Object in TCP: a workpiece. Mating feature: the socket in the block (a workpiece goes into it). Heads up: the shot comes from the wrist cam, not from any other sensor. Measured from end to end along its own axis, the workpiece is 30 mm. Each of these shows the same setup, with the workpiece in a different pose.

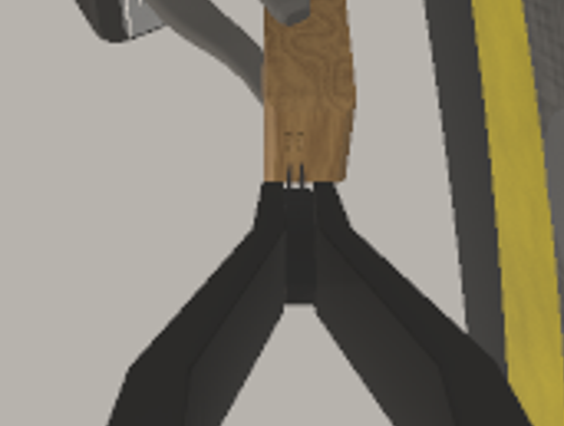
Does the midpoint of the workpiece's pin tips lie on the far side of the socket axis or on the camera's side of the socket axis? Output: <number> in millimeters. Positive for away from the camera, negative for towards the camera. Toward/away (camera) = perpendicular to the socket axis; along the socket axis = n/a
0.0
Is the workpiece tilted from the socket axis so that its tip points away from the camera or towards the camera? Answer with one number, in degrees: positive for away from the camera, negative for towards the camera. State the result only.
0
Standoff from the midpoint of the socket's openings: 8.0 mm

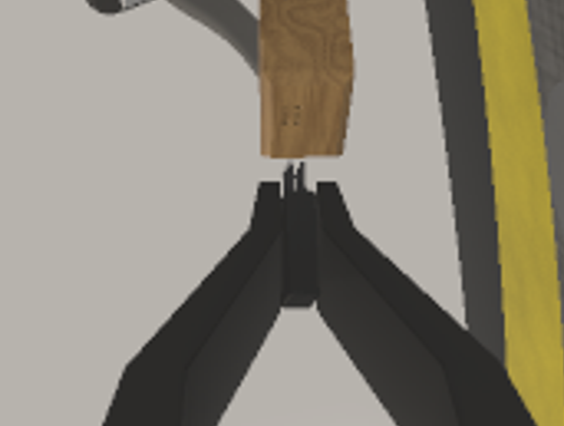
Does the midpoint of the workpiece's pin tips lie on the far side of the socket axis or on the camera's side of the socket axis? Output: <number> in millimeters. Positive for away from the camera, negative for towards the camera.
4.2
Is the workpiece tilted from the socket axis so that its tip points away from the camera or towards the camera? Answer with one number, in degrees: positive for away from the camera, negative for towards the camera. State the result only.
-6
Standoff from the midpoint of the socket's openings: 10.7 mm

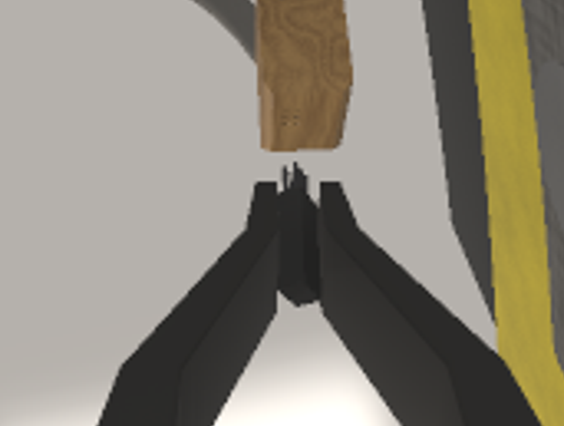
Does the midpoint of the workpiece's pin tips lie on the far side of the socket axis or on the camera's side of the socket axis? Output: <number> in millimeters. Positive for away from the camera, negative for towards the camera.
0.1
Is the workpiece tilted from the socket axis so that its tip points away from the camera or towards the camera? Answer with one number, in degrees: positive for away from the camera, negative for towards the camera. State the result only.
10
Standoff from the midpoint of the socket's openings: 13.2 mm

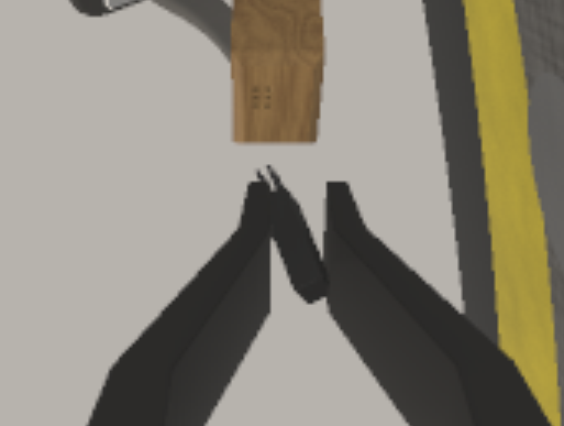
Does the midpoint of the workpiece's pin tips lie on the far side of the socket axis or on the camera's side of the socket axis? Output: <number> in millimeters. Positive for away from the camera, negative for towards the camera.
10.2
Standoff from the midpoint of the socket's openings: 12.3 mm

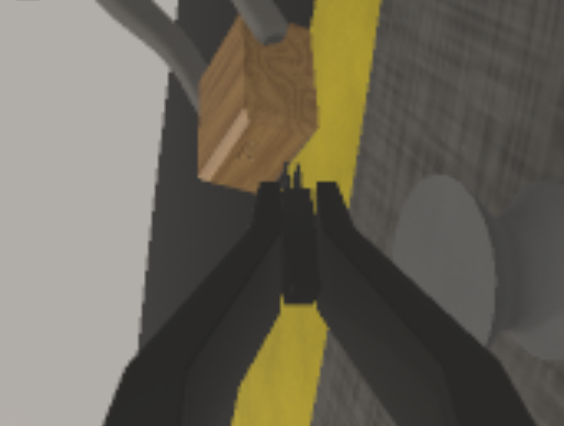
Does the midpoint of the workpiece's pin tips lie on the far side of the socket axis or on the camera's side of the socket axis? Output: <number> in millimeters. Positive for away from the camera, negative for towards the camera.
-15.0
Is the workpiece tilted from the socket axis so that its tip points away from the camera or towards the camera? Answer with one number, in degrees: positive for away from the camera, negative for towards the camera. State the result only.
-1
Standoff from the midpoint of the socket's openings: 17.3 mm
